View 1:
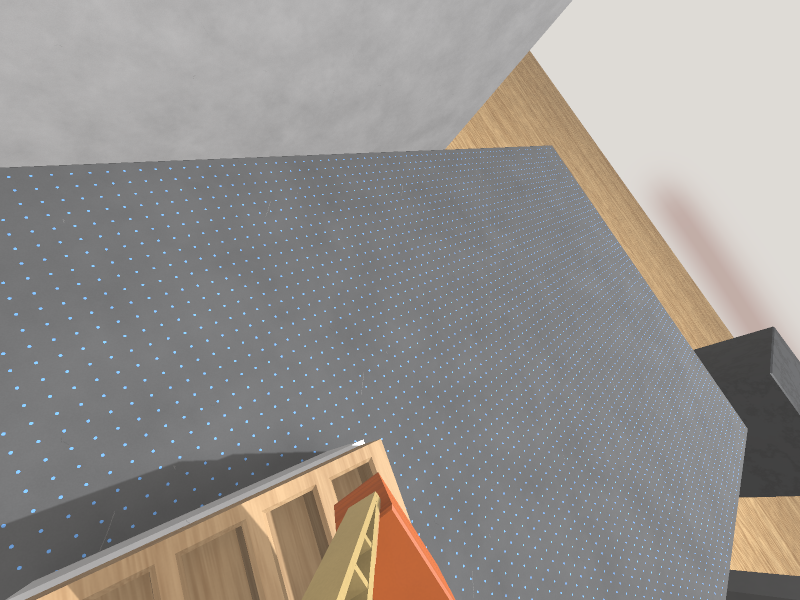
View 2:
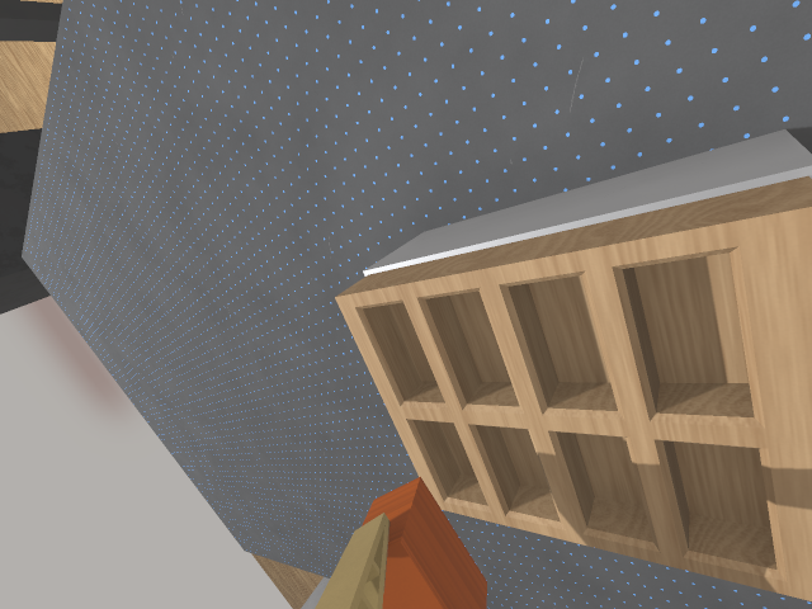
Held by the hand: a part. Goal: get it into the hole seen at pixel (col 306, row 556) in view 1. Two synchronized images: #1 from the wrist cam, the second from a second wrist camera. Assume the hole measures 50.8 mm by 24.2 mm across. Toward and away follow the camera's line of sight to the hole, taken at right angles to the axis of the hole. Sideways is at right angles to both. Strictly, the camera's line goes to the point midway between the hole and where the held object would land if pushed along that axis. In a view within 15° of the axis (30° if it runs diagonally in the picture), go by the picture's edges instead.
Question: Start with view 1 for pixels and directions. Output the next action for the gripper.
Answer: Tilt the part's tail end 25 deg up in the image and 15 deg away from the camera, pivoting on its leading end. Roll it 16 deg clockwise, as seen from its tail end. Shift the part 13 mm down in the image and 20 mm towards the camera. Then guide it straight in.
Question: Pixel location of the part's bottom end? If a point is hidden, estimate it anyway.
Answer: [386, 534]
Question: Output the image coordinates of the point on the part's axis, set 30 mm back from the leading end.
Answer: [400, 576]
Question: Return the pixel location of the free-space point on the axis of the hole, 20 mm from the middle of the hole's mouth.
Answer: [322, 560]
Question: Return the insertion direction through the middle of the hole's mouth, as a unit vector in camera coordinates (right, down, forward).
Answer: [-0.53, 0.42, 0.74]
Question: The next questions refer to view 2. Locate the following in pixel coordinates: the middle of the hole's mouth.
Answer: [516, 476]
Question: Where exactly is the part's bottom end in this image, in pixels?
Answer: [430, 538]
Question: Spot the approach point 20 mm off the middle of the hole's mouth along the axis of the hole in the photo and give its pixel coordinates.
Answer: [499, 515]
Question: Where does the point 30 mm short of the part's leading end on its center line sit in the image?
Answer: [416, 602]
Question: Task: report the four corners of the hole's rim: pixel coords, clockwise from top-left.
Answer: [473, 428], [526, 432], [559, 525], [507, 514]
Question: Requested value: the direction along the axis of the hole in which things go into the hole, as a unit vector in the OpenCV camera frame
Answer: [0.52, -0.45, 0.73]
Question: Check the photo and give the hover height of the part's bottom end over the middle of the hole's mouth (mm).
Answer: 38 mm
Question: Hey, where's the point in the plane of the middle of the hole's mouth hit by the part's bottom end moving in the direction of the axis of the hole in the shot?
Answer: [469, 468]
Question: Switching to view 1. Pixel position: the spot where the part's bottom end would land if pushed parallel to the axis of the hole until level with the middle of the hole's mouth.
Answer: [349, 531]
